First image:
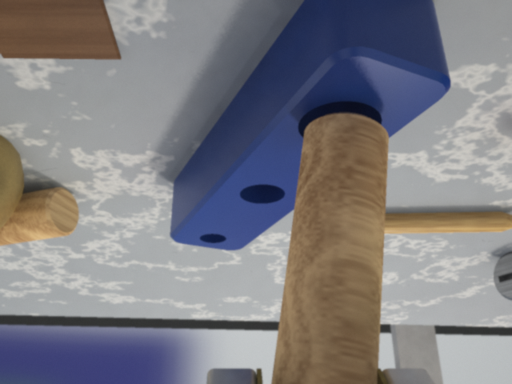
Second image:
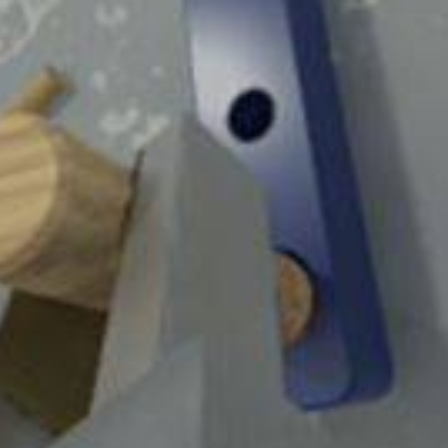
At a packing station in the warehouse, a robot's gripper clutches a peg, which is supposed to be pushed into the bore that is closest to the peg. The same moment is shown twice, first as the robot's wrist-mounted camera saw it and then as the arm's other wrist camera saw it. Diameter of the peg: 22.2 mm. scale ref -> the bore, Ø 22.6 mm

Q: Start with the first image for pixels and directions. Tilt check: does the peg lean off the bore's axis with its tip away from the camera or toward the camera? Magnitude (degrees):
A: away, 2 deg
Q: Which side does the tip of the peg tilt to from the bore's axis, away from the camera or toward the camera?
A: away
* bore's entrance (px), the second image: [276, 294]
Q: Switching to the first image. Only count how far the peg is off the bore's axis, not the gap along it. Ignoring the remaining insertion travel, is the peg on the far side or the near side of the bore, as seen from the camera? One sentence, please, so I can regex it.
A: It is on the near side.
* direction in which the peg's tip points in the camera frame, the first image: [0.15, -0.89, 0.43]
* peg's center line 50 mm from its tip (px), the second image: [177, 264]
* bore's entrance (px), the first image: [339, 125]
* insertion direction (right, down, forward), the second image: [0.47, 0.30, 0.83]
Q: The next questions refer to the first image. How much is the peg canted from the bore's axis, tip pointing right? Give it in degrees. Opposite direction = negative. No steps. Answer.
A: 9
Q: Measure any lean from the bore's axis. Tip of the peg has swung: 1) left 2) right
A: 2
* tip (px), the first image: [346, 133]
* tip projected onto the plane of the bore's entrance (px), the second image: [276, 302]
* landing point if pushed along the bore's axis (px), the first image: [345, 122]
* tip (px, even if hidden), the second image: [269, 301]
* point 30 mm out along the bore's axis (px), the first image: [349, 228]
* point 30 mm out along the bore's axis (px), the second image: [212, 286]
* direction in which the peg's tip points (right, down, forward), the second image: [0.34, 0.40, 0.85]
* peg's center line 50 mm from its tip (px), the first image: [329, 321]
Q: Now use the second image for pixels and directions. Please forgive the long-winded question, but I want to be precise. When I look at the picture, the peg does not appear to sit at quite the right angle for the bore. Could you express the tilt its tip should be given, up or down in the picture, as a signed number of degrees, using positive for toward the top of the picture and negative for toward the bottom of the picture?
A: +6°
